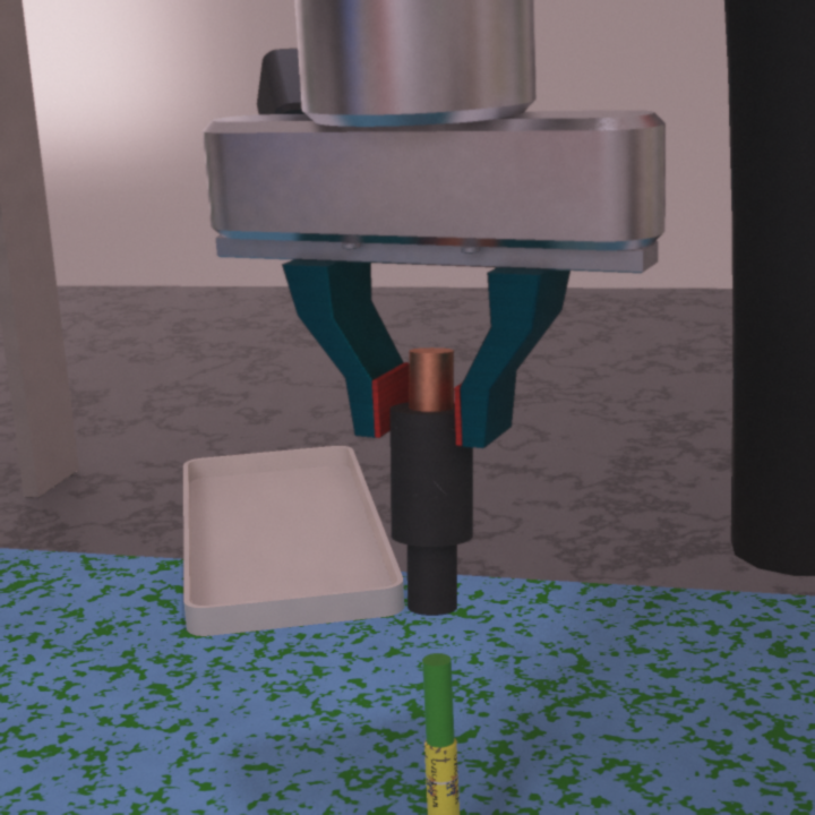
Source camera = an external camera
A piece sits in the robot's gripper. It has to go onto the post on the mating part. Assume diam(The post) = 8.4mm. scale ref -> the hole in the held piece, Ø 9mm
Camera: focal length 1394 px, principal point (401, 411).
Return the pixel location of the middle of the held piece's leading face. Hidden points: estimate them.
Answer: (432, 608)
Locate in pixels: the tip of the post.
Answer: (436, 659)
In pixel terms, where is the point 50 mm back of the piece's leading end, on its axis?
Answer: (431, 432)
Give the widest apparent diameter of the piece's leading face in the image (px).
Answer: 50 px
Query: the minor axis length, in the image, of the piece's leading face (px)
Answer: 15 px
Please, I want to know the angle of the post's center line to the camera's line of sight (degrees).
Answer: 63°
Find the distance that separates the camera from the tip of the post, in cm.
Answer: 40.8 cm
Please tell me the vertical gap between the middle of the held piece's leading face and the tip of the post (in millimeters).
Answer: 19.3 mm
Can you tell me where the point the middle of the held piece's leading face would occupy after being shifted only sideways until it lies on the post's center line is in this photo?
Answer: (433, 597)
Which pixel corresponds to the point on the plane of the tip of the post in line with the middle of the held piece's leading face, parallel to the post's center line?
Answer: (435, 670)
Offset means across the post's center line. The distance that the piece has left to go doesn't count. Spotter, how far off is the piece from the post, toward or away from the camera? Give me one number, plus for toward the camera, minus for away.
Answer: +7.0 mm
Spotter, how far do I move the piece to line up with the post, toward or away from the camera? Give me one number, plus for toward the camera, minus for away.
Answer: -7.0 mm
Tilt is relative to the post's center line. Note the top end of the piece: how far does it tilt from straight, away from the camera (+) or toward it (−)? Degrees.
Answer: 7°
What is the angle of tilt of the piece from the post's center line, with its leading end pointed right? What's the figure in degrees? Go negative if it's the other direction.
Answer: -2
